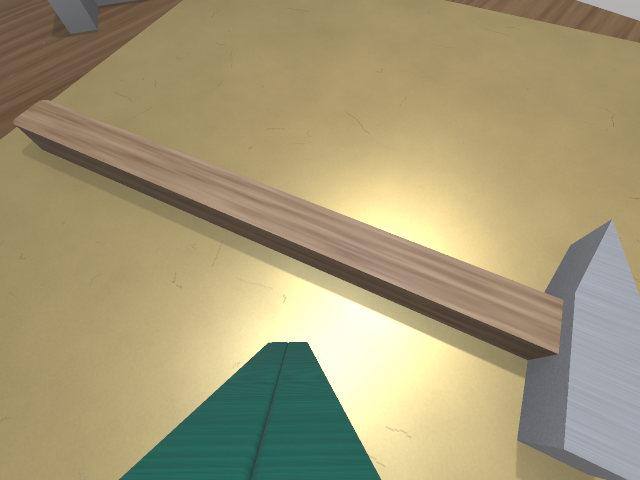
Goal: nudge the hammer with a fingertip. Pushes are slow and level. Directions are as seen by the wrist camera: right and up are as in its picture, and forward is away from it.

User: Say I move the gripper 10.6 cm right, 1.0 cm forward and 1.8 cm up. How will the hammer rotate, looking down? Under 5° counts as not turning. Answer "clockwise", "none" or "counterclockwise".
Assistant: clockwise

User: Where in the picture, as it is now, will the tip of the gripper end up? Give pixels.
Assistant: [581, 288]

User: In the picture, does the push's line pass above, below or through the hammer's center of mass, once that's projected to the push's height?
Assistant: Above it
